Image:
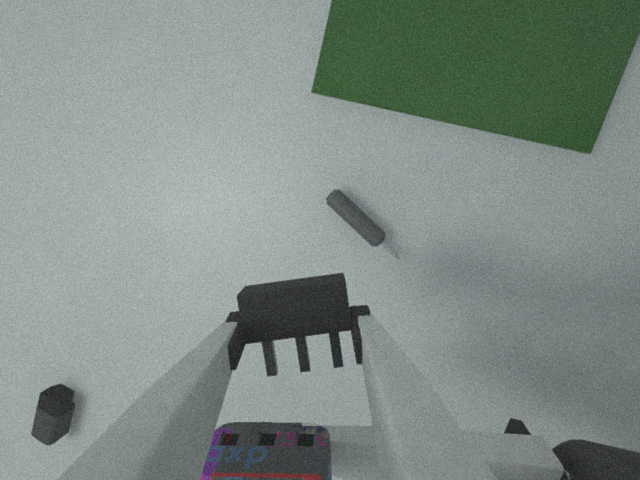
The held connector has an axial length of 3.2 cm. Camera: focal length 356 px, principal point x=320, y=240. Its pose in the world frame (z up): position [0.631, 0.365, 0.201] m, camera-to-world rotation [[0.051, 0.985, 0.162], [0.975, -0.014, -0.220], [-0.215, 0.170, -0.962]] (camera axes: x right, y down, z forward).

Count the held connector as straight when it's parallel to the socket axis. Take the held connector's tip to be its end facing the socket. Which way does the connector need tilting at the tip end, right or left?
Left

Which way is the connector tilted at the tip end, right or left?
Right

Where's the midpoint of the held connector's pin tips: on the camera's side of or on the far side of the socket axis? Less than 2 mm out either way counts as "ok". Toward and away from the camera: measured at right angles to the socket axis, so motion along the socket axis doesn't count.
Far side

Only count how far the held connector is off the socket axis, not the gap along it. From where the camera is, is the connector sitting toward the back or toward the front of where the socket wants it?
back

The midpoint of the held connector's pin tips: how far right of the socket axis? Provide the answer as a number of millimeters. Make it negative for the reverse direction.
14.4

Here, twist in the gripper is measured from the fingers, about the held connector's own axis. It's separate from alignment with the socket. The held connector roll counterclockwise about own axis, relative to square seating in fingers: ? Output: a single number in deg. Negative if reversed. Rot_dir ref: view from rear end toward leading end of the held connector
0

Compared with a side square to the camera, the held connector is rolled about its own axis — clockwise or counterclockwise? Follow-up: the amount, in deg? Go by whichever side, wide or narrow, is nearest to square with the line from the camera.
7° clockwise

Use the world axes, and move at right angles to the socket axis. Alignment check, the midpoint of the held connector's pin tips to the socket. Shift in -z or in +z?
+z

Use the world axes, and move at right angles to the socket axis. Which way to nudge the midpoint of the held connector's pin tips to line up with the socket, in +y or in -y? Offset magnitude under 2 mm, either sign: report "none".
-y

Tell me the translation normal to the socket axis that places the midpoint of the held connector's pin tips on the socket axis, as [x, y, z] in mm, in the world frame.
[1.3, -7.2, 22.1]

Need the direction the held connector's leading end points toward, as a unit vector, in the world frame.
[0.99, 0.10, 0.03]

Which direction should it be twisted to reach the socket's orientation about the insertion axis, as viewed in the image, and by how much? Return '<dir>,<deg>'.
clockwise,4

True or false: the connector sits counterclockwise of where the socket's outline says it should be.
True.

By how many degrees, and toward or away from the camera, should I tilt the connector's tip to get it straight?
7 degrees, away from the camera.

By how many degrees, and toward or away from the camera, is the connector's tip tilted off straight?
7 degrees, toward the camera.
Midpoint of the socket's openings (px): x=267, y=437
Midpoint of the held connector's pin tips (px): x=305, y=369
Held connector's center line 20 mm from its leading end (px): x=297, y=316
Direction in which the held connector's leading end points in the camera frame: [0.14, 0.98, 0.11]
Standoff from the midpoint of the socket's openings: 10.3 mm
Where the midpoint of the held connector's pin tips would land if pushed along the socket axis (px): x=307, y=394
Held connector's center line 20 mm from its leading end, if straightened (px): x=302, y=318
